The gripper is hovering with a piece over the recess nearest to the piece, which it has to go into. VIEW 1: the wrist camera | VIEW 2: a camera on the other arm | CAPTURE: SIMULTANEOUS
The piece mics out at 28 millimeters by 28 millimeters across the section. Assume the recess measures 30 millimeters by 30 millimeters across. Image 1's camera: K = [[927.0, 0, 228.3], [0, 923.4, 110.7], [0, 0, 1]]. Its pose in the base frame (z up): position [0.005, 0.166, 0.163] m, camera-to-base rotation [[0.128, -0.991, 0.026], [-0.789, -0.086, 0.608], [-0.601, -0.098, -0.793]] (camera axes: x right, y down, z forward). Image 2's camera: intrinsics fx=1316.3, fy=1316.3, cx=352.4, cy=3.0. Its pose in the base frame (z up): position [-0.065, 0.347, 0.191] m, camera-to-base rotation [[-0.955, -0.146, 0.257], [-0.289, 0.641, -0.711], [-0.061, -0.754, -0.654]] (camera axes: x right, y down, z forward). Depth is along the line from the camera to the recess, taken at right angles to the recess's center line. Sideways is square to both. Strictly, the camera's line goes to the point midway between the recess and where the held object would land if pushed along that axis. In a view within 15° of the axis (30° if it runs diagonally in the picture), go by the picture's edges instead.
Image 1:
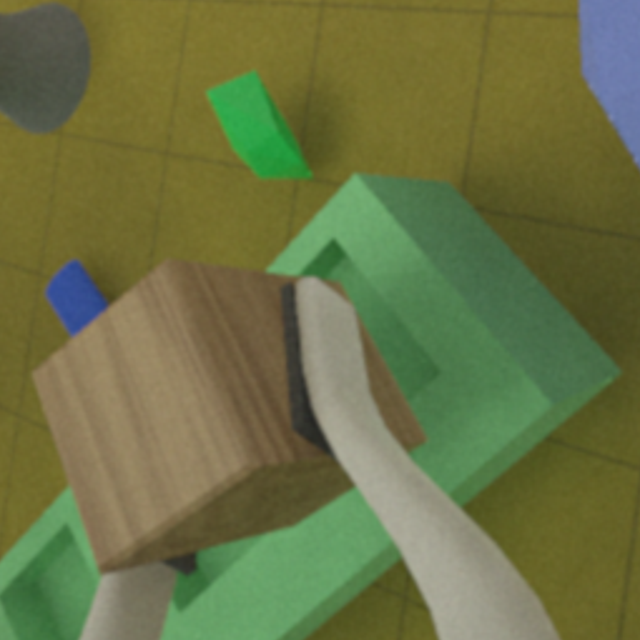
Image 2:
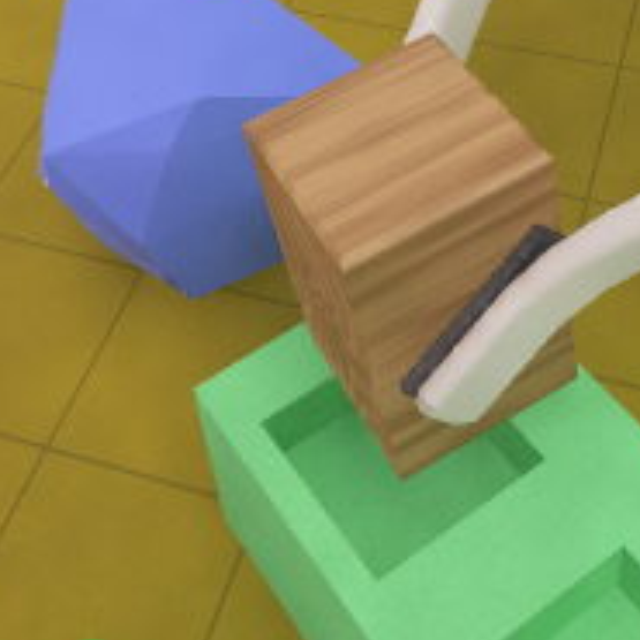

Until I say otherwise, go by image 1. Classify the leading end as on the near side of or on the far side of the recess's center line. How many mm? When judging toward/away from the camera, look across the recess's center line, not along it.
3.8 mm to the near side
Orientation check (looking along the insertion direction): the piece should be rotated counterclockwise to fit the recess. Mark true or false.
True
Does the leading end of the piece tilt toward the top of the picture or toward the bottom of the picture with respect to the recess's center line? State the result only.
Down
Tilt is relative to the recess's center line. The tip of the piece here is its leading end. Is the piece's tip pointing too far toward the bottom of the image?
Yes
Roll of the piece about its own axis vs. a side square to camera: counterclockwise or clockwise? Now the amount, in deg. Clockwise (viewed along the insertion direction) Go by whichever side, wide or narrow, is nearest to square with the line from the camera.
26° counterclockwise
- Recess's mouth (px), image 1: [330, 355]
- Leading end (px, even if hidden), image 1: [319, 402]
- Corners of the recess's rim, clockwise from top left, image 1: [333, 236], [441, 372], [327, 477], [235, 341]
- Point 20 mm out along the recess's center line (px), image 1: [267, 369]
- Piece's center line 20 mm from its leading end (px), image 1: [249, 406]
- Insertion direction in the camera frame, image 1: [0.60, 0.10, 0.79]
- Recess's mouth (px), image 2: [400, 440]
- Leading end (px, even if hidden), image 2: [440, 359]
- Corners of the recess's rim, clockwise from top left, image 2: [259, 422], [420, 320], [545, 459], [376, 582]
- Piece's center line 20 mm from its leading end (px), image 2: [420, 270]
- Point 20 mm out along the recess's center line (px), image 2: [394, 362]
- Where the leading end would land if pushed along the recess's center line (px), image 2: [441, 409]
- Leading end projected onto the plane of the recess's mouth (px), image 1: [359, 391]
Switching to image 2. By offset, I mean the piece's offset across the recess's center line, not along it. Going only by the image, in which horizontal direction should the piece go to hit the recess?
Leftward
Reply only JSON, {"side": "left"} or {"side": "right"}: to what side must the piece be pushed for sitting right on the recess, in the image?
{"side": "left"}
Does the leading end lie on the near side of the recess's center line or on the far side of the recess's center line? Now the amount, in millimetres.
4.8 mm to the far side
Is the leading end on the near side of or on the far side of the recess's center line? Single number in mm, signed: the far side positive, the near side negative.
4.8
